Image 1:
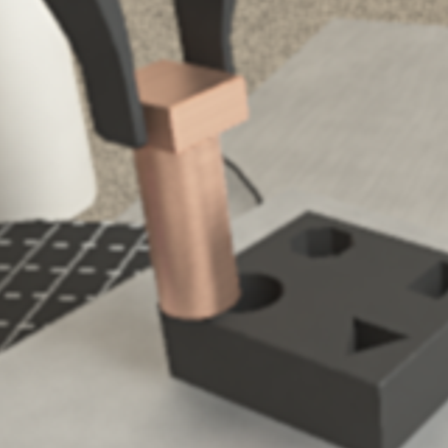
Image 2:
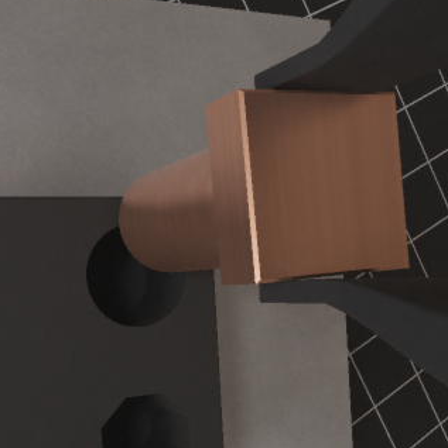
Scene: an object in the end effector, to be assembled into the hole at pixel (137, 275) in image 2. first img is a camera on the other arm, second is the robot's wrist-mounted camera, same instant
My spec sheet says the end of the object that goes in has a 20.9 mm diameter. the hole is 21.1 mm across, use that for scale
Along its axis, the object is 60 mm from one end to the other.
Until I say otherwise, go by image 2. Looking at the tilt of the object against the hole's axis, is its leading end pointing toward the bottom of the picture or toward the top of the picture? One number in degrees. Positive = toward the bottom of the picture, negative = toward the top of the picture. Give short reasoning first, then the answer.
Leading end at [168, 221]
50 mm back along its center line: [294, 191]
If it were straight, that would be at [294, 191]
The difference has a component of 0.0 px toward the bottom of the picture
At about 6.81 px/mm, that's 0.0 / 6.81 = 0.0 mm
Its tail end leans asin(0.0 / 50) = 0° that way
Answer: 0

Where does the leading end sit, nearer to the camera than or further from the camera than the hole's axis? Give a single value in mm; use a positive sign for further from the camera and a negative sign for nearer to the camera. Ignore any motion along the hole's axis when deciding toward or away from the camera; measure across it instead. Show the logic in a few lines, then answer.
Image 2: leading end at [168, 221], hole at [137, 275]
Image 1: leading end at [199, 296], hole at [245, 292]
Let g be the gap along the axis, d the offset away from image 2's camera, and s the offset downward in image 2
s ≈ -9.8 mm
In image 2 it looks 7.1 mm out along the axis: 0.34 g + 0.94 d + 0.09 s = 7.1
In image 1 it looks 0.2 mm out along the axis: 0.86 g + 0.32 d + 0.4 s = 0.2
Solving: g = 1.9 mm, d = 7.8 mm
Answer: 7.8

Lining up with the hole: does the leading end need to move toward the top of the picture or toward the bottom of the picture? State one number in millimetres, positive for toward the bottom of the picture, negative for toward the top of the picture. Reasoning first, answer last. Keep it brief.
Leading end at [168, 221], hole at [137, 275]
Gap along the axis ≈ 2.0 mm
Pushed straight in, it lands at [164, 222]
Its miss has a component of 48.0 px toward the top of the picture
Scale that way ≈ 4.91 px/mm
Offset = 48.0 / 4.91 = 9.8 mm
Answer: 9.8
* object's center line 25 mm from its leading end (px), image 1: [186, 213]
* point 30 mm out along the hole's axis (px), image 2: [197, 270]
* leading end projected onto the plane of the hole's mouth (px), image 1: [200, 303]

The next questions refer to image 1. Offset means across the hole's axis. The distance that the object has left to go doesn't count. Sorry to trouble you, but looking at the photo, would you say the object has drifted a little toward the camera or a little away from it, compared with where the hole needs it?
toward

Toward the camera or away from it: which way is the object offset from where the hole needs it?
Toward
